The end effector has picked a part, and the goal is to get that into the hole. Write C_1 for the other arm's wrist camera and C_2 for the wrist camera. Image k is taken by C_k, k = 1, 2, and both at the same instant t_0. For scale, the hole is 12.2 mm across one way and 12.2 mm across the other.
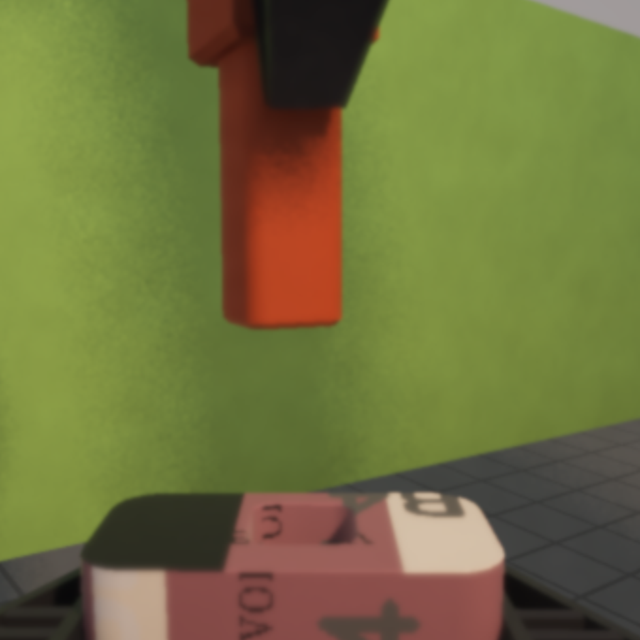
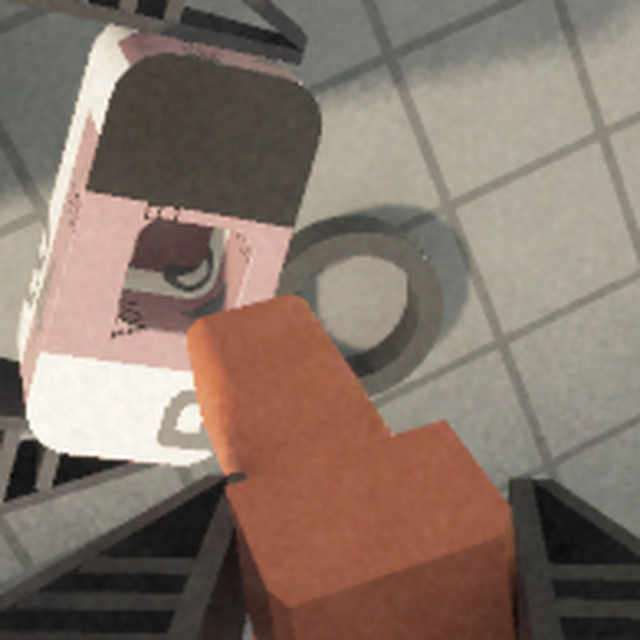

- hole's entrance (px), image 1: (302, 522)
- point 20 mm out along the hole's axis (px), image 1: (301, 350)
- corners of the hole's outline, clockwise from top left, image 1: (253, 503), (353, 503), (358, 544), (244, 543)
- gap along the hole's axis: 23 mm
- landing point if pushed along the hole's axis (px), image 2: (207, 261)
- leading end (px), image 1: (281, 323)
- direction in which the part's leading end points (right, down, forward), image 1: [0.00, 0.99, 0.13]
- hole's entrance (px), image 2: (186, 279)
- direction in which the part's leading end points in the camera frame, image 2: [-0.35, -0.27, 0.90]
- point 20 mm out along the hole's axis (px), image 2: (222, 364)
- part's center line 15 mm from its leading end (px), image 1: (280, 187)
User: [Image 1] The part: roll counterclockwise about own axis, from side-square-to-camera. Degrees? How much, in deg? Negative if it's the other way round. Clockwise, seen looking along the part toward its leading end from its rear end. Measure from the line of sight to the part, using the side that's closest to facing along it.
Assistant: 22.1
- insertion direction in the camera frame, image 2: [-0.33, -0.26, 0.91]
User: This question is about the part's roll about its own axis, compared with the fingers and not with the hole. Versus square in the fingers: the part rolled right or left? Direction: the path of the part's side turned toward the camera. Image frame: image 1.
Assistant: right
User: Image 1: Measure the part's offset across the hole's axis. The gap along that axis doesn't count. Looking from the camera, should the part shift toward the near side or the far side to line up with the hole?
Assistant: Near side
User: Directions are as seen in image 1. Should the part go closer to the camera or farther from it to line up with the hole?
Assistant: Closer
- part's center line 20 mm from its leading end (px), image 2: (314, 475)
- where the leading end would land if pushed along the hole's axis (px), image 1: (283, 516)
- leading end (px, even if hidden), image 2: (253, 357)
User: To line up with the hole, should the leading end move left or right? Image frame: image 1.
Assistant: right
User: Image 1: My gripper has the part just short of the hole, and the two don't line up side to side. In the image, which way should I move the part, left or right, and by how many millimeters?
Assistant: Right, 2 mm
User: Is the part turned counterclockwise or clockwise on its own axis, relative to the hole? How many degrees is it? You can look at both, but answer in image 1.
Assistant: 24.8 degrees counterclockwise
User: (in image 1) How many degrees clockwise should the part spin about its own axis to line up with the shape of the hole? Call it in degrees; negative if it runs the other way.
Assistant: 24.8
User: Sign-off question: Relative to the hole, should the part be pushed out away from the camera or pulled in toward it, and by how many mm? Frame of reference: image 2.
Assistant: Out away from the camera, 1 mm
